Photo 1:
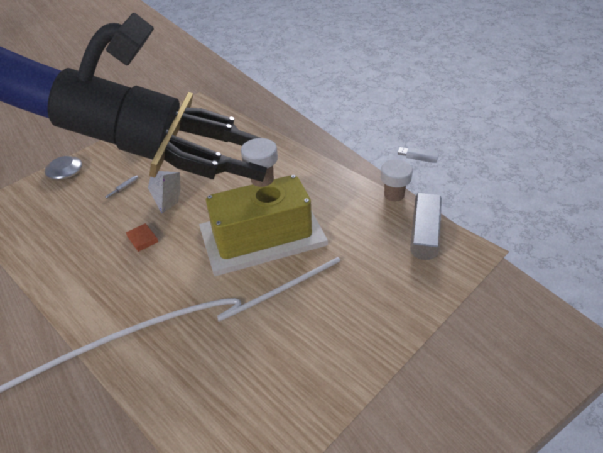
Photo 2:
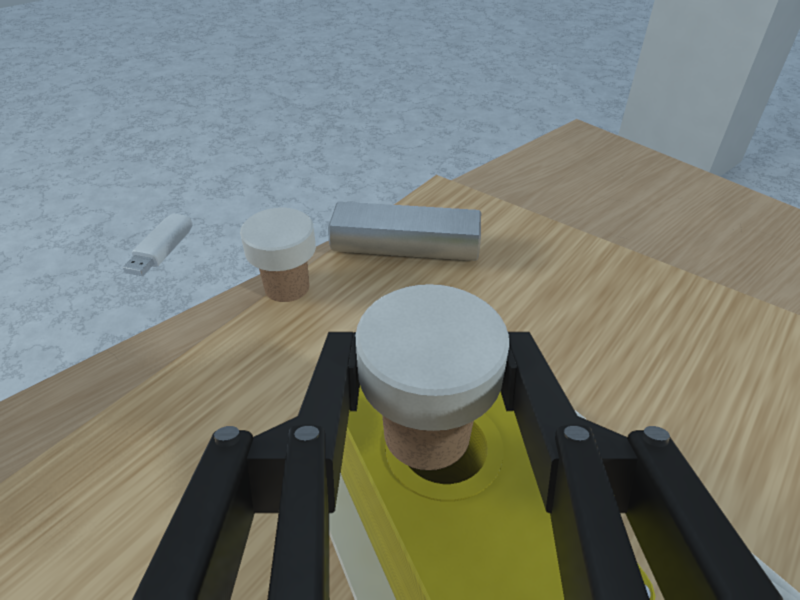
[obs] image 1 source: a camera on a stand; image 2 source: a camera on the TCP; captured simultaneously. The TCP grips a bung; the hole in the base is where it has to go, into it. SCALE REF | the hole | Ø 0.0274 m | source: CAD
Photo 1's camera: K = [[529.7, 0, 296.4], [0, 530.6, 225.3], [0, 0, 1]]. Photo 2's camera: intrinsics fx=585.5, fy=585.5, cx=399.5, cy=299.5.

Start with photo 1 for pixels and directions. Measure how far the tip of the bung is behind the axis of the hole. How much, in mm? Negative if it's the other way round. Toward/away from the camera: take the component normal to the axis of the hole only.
+7

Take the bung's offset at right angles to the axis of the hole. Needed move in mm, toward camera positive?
7 mm
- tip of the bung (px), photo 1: (262, 179)
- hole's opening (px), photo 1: (268, 194)
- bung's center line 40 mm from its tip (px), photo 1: (258, 148)
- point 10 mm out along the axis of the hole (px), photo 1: (267, 187)
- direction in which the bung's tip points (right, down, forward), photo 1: [0.05, 0.73, 0.68]
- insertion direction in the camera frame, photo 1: [0.05, 0.73, 0.68]
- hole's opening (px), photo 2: (444, 445)
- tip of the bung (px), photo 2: (426, 431)
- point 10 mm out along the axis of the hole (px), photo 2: (445, 426)
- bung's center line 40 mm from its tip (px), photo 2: (432, 335)
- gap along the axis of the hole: 16 mm
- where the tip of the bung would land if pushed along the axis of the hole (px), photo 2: (425, 461)
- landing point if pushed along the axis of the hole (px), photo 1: (263, 190)
